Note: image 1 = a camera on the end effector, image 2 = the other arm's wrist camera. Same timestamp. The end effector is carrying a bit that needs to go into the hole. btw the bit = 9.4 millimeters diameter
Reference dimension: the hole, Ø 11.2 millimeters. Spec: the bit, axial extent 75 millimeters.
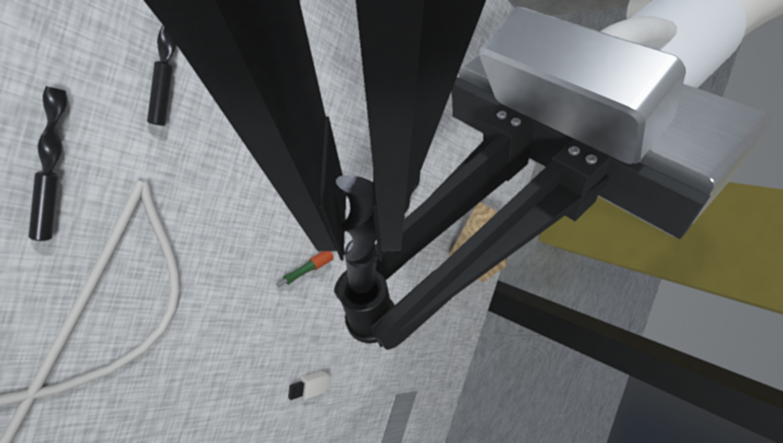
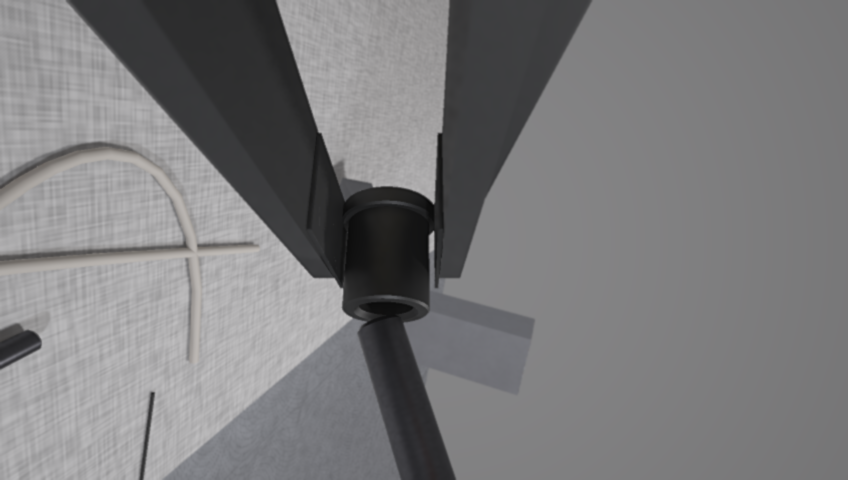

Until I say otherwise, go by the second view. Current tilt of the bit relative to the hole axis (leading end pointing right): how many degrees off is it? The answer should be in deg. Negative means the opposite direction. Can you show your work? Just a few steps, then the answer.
Leading end at x=378, y=321
20 mm back along its center line: x=410, y=422
If it were straight, that would be at x=373, y=429
The difference has a component of 37.1 px right
At about 5.46 px/mm, that's 37.1 / 5.46 = 6.8 mm
Its tail end leans asin(6.8 / 20) = 20° that way, so its leading end points left
So: -20

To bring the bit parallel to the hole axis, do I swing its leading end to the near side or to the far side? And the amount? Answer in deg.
3° to the far side
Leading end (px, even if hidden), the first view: x=361, y=280
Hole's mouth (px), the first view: x=362, y=288
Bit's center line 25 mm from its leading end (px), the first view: x=361, y=260
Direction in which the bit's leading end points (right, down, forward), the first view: [-0.06, 0.38, 0.92]
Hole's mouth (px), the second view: x=386, y=311
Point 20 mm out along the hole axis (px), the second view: x=382, y=416
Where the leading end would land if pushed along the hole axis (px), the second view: x=378, y=310
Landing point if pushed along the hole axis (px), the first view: x=362, y=284
